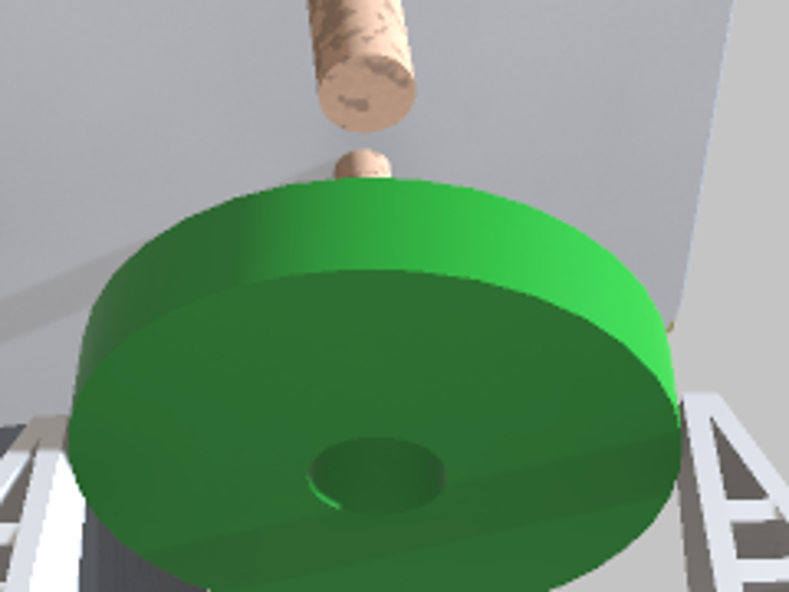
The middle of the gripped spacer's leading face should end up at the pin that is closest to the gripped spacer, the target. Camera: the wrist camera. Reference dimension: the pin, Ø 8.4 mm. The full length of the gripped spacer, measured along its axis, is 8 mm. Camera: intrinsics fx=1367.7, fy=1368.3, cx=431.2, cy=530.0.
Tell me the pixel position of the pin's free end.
[367, 94]

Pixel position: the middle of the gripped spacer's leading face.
[378, 390]

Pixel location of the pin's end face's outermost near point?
[362, 54]

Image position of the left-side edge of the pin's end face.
[319, 101]

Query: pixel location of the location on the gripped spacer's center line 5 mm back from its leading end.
[377, 446]

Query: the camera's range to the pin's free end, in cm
12.4 cm

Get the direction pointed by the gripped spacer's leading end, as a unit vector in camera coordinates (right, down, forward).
[-0.01, -0.85, 0.53]

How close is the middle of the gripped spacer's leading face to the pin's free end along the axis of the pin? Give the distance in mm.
32.4 mm

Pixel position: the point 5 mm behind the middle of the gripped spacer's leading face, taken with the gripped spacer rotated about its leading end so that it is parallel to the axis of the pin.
[385, 446]

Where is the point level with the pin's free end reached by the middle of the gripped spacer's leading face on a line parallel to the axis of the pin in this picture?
[339, 93]
